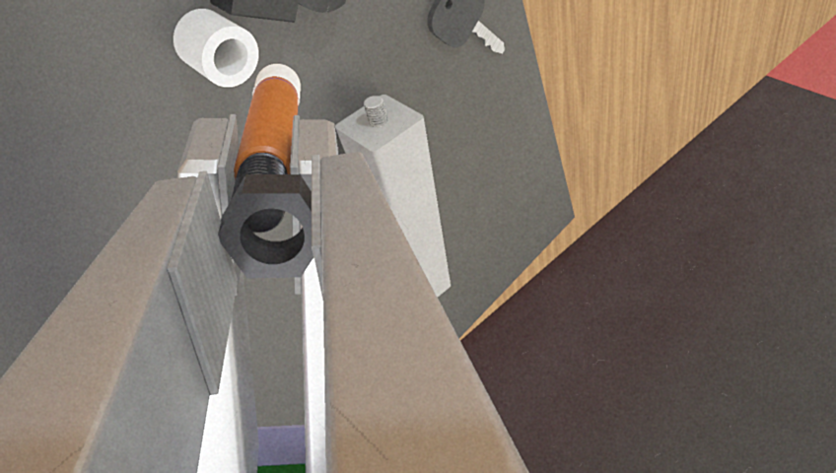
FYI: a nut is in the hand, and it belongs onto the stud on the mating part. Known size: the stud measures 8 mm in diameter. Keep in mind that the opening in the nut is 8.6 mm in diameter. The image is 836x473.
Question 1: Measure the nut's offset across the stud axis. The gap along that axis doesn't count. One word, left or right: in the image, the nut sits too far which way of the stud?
right

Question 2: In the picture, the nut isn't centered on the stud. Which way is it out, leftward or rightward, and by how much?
Rightward, 2.5 mm

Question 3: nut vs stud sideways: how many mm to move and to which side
2.5 mm, left
